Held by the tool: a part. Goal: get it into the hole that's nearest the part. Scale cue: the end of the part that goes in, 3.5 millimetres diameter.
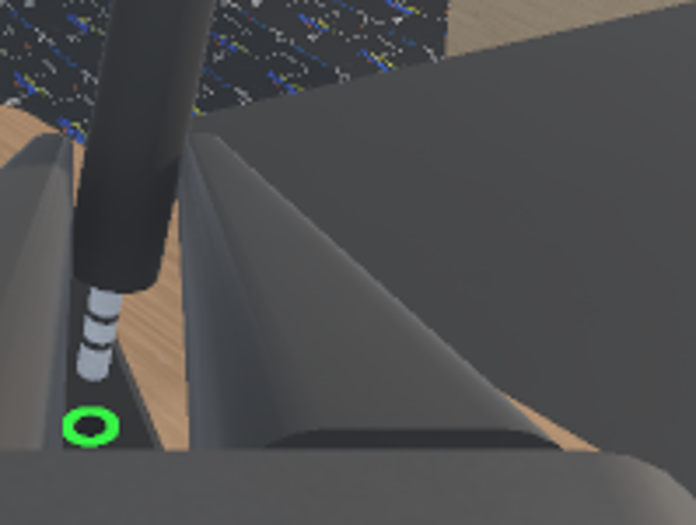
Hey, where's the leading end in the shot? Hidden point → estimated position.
(91, 373)

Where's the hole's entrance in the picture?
(90, 426)

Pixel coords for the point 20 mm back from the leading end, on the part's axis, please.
(121, 217)

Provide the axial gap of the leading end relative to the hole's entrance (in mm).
6.0

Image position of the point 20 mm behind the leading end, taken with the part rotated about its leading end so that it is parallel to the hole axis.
(89, 214)

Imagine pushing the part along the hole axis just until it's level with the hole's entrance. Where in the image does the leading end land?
(91, 418)

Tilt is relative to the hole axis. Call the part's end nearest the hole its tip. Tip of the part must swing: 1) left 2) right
2

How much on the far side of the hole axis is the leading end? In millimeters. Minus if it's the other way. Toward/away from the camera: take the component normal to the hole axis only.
1.3

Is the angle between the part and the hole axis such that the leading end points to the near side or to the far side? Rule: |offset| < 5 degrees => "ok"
ok
